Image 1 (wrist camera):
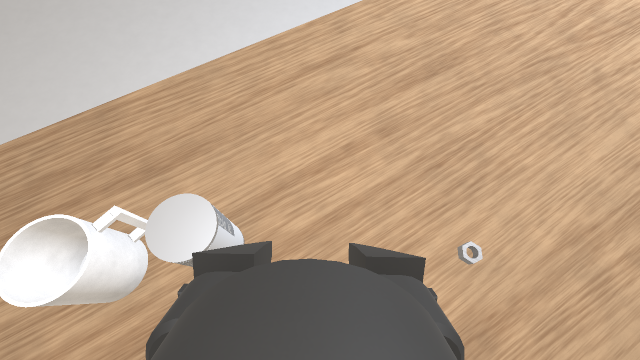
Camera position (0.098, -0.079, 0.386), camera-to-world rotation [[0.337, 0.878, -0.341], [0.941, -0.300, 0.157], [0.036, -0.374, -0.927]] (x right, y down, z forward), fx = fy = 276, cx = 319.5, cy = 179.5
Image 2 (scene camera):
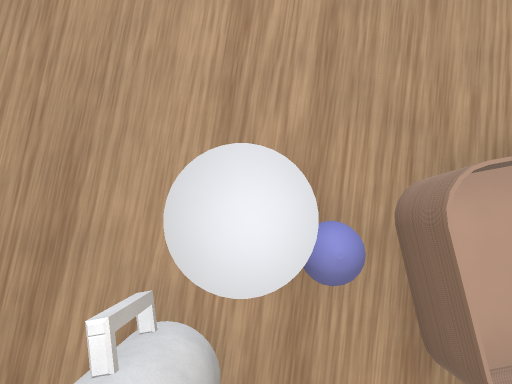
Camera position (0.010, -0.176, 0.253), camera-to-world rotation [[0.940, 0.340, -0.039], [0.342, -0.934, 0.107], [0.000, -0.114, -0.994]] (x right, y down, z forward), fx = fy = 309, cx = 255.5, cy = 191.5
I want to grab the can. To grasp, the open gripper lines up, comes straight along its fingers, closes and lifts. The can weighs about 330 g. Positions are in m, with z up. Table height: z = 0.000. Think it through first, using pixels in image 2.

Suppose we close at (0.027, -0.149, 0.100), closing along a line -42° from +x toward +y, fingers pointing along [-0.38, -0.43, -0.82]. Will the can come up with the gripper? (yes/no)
Open fingertips: (286, 154) and (325, 224)
Their height above the table: 0.100 m
Way in: clear.
The fingers overlap it by 0.002 m from their tips.
They meet a corner or a slope.
That's too steep for friction to hold.
Answer: no
